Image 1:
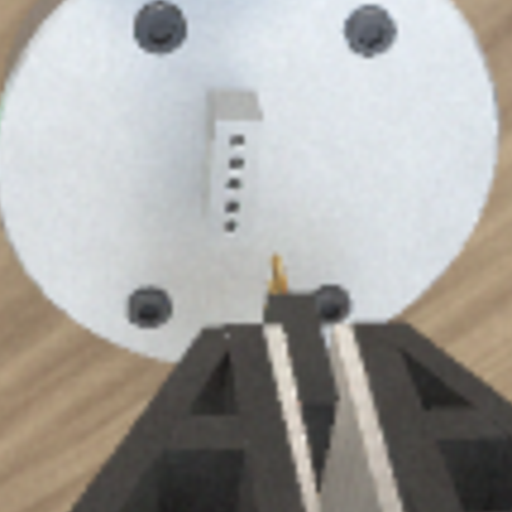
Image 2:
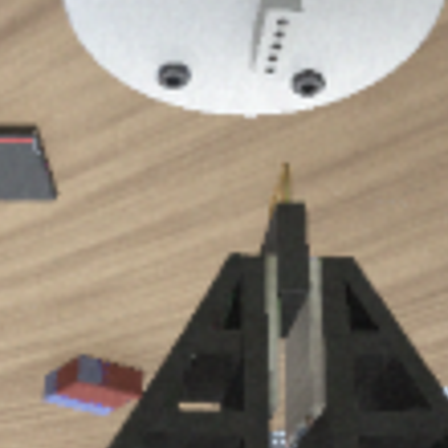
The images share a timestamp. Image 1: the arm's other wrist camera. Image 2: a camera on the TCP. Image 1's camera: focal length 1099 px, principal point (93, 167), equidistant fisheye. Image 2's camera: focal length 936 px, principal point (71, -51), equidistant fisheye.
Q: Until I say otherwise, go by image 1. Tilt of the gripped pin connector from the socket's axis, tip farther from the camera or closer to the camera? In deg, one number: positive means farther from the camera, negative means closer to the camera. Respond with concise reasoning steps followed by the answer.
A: If it were straight, the gripped pin connector would be seen about 40° from end-on
It's seen about 40° from end-on
Its tail end leans 40 - 40 = 0°
Answer: 0
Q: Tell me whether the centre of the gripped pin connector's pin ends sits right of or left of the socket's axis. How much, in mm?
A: 0.9 mm right
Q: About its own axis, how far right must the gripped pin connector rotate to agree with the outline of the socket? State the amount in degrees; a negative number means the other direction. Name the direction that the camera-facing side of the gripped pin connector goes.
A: 0
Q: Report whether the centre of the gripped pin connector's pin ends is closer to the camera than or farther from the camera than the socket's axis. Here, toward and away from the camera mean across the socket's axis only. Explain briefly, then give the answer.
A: Image 1: tip at (269, 307), socket at (234, 185)
Image 2: tip at (278, 186), socket at (276, 47)
Let g be the gap along the axis, d the offset away from image 1's camera, and s the offset to the right in image 1
s ≈ 0.9 mm
In image 1 it looks 10.4 mm out along the axis: 0.56 g + 0.83 d - 0.01 s = 10.4
In image 2 it looks 17.6 mm out along the axis: 0.76 g - 0.65 d + 0.03 s = 17.6
Solving: g = 21.5 mm, d = -1.9 mm
Answer: Closer
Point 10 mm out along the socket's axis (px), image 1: (246, 245)
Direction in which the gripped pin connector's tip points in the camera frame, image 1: [0.00, -0.53, 0.85]
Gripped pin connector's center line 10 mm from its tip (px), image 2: (281, 255)
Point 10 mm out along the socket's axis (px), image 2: (280, 104)
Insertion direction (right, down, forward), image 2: [0.09, -0.69, 0.72]
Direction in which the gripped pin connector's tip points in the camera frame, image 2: [0.09, -0.69, 0.72]
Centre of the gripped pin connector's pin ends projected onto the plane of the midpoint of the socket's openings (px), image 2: (271, 56)
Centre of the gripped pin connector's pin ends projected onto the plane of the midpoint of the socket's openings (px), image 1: (239, 168)
